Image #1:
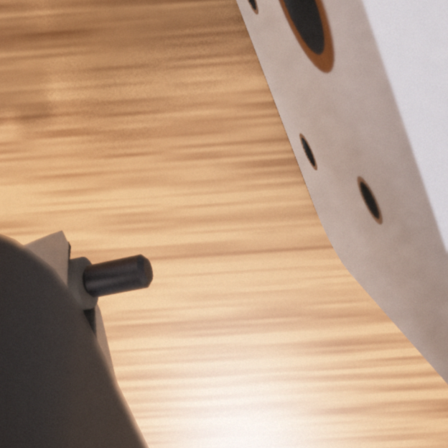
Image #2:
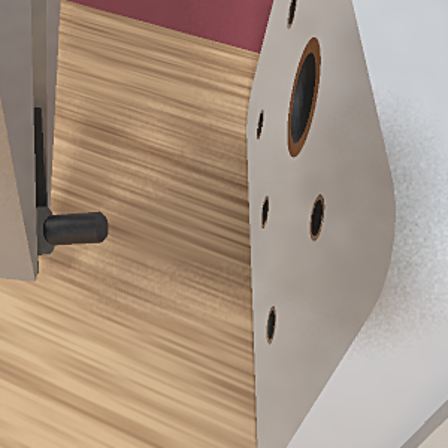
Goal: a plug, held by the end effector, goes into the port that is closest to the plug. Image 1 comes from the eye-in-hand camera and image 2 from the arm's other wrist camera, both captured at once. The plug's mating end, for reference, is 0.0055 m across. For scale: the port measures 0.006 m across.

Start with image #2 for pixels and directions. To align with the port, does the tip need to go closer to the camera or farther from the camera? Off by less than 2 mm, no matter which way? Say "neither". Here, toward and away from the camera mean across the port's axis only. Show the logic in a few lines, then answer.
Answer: Image #2: tip at (105, 227), port at (317, 217)
Image #1: tip at (148, 270), port at (369, 200)
Let g be the gap along the axis, d the offset away from image #2's camera, and s the offset downward in image #2
s ≈ 5.0 mm
In image #2 it looks 34.4 mm out along the axis: 0.97 g + 0.26 d - 0.01 s = 34.4
In image #1 it looks -2.8 mm across the axis (down is positive): -0.92 d + 0.39 s = -2.8
Solving: g = 34.1 mm, d = 5.2 mm
Answer: closer

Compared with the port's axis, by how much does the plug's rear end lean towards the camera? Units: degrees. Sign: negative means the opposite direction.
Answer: -15

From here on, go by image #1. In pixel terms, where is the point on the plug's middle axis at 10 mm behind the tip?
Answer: (92, 281)

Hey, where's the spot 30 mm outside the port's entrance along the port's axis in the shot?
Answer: (177, 277)

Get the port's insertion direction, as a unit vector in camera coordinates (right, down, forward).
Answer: [0.91, -0.39, -0.13]

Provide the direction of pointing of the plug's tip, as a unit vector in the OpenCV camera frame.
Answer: [0.89, -0.23, -0.39]

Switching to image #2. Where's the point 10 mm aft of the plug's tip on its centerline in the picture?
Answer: (52, 230)

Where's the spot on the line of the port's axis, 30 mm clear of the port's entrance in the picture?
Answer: (132, 200)

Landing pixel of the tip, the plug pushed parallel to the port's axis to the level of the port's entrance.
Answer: (304, 246)

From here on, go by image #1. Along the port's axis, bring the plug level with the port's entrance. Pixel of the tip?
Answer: (353, 187)

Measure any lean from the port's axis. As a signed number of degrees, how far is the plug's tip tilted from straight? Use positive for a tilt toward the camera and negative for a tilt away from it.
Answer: +15°

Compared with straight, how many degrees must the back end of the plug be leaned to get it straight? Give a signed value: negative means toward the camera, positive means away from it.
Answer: -15°
